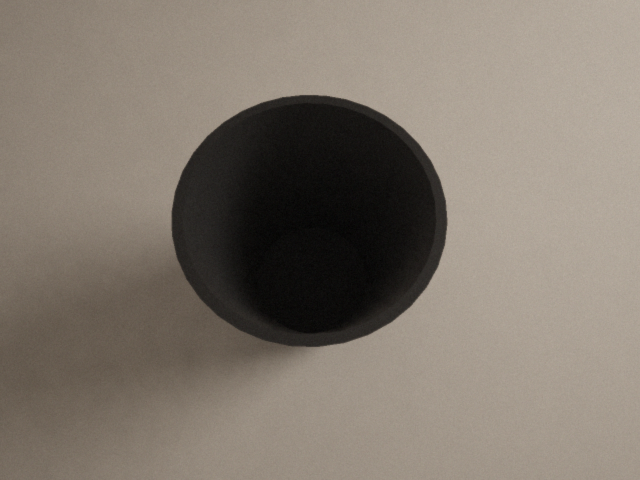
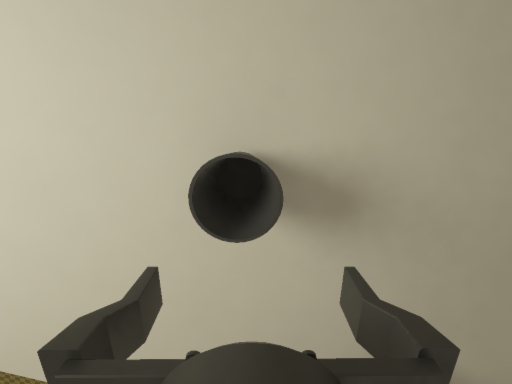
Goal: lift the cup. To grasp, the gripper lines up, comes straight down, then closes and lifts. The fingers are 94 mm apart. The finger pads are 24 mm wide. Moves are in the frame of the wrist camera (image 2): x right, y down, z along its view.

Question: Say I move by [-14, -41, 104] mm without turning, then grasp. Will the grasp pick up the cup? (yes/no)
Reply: yes
